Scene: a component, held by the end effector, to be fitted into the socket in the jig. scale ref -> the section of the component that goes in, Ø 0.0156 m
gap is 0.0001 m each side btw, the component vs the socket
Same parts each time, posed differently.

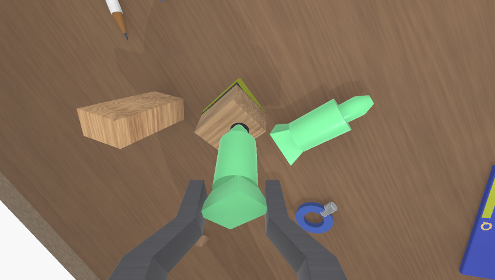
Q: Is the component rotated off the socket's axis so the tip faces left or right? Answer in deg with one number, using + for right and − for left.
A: -4
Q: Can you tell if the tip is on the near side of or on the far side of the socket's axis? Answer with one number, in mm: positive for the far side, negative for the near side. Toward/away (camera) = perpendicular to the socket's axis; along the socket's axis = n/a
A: -4.2
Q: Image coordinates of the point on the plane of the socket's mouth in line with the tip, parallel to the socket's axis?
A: (239, 126)
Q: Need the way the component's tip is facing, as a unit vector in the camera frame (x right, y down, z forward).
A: [0.00, -0.67, 0.74]

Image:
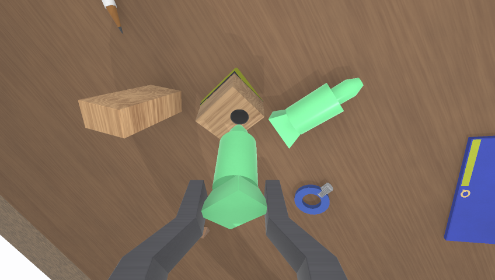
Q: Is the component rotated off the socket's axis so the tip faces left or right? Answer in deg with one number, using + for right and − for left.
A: 0
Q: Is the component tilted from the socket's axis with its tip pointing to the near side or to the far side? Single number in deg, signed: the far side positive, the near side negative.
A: 0
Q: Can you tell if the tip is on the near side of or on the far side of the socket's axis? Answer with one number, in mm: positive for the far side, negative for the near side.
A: 0.0
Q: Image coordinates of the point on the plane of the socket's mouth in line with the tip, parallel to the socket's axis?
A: (239, 117)
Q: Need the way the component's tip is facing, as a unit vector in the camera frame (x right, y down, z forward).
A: [0.00, -0.67, 0.74]

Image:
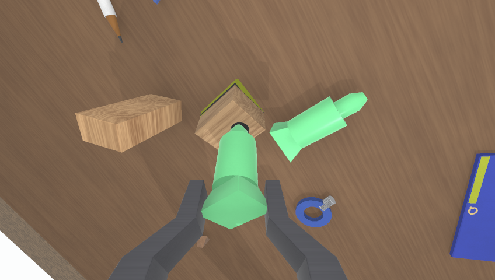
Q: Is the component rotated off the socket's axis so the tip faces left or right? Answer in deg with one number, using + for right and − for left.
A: -1
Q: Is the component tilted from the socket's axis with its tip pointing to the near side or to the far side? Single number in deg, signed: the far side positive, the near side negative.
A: 0
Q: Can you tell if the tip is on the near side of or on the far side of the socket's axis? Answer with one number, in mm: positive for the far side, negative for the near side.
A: -6.2
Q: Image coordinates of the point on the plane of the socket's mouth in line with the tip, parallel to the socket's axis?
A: (239, 124)
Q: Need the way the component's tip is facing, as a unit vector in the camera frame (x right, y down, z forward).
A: [0.00, -0.67, 0.74]
